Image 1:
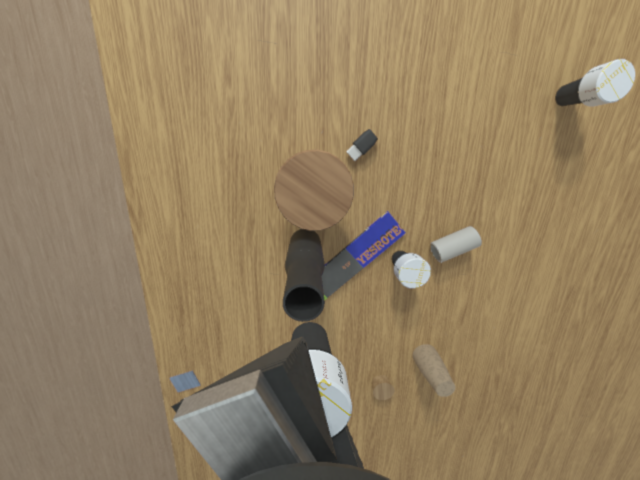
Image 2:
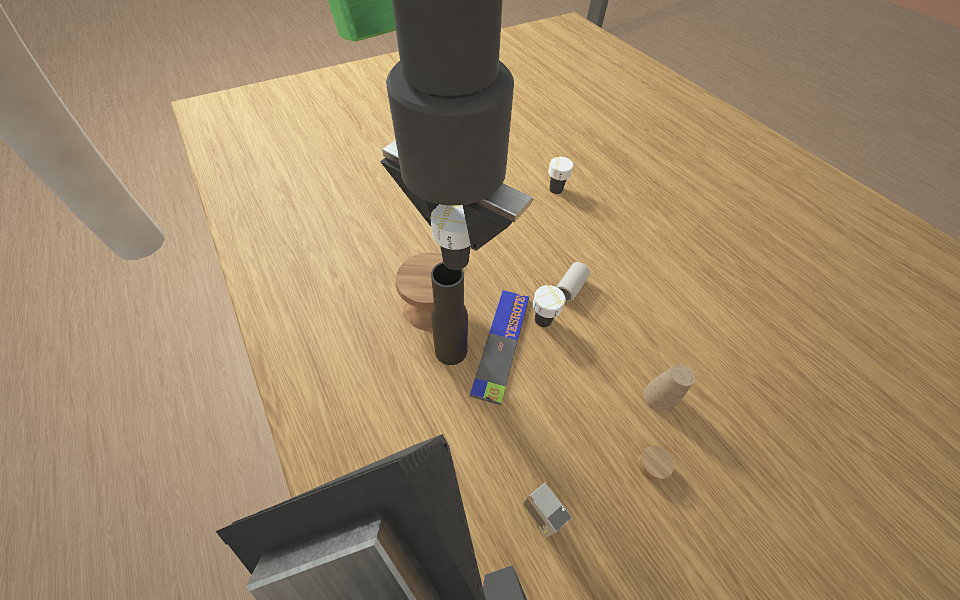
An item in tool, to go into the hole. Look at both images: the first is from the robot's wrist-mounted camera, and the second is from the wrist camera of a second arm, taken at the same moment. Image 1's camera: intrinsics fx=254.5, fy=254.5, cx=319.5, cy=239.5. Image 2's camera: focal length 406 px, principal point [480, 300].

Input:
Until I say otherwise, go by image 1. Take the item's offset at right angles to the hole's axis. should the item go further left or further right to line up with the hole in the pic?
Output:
further left
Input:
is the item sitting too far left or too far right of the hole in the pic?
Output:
too far right
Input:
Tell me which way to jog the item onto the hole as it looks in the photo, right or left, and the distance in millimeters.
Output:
Left, 3.8 millimeters
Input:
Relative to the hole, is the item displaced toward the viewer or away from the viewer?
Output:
Away from the viewer
